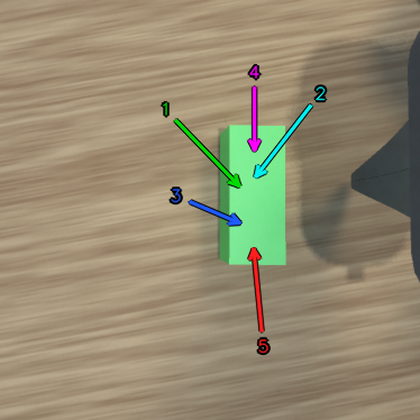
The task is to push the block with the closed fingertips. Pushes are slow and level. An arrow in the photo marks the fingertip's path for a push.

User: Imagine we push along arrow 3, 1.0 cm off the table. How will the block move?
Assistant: It slides, and turns counterclockwise by about 15° (seen from above).
